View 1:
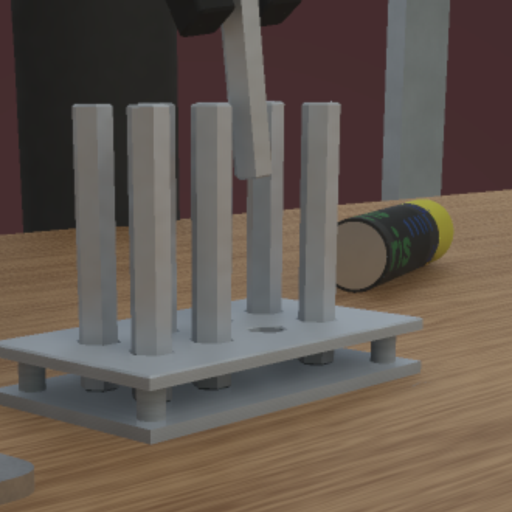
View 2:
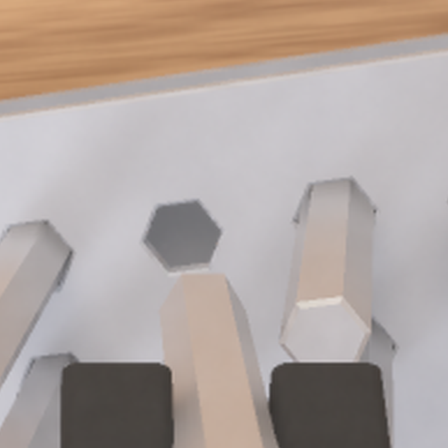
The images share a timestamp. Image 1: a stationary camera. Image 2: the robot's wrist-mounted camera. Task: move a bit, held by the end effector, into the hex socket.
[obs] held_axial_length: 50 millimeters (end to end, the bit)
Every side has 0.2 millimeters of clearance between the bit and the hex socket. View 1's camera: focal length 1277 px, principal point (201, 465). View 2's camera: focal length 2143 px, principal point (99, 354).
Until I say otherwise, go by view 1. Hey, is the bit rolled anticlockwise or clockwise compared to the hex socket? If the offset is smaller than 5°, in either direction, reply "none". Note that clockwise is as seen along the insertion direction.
Clockwise

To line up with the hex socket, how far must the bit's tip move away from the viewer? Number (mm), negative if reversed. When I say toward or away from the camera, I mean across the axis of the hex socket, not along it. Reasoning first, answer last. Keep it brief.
View 1: tip at (253, 176), hex socket at (266, 328)
View 2: tip at (202, 308), hex socket at (182, 238)
Let g be the gap along the axis, d the offset away from view 1's camera, and s the offset to the right in view 1
s ≈ -2.6 mm
In view 1 it looks 27.5 mm out along the axis: 0.98 g + 0.18 d = 27.5
In view 2 it looks 5.1 mm out along the axis: 0.26 g + 0.91 d - 0.33 s = 5.1
Solving: g = 28.7 mm, d = -3.5 mm
Answer: 3.5

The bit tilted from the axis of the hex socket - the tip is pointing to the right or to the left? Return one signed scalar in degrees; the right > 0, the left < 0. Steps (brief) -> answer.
Tip at (253, 176)
20 mm back along its center line: (243, 62)
If it were straight, that would be at (254, 61)
The difference has a component of 10.6 px to the left
At about 5.65 px/mm, that's 10.6 / 5.65 = 1.9 mm
Its rear end leans asin(1.9 / 20) = 5° that way, so its tip points to the right
Answer: 5

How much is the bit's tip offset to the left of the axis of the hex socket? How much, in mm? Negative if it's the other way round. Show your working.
Tip at (253, 176), hex socket at (266, 328)
Gap along the axis ≈ 28.6 mm
Pushed straight in, it lands at (252, 332)
Its miss has a component of 13.9 px to the left
Scale that way ≈ 5.28 px/mm
Offset = 13.9 / 5.28 = 2.6 mm
Answer: 2.6

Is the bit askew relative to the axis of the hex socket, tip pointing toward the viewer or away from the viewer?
Away

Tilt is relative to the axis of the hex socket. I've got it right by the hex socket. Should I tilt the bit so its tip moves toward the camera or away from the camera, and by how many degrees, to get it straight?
Tip toward the camera, 5°
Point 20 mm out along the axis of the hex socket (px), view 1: (267, 222)
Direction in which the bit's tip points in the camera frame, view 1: [0.10, 0.93, 0.35]
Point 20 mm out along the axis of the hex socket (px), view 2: (162, 291)
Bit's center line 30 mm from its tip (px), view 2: (221, 420)
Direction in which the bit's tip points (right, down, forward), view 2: [0.00, -0.29, 0.96]
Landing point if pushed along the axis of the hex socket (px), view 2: (225, 229)

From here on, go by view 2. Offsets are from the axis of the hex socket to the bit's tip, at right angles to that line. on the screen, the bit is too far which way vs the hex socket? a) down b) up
b
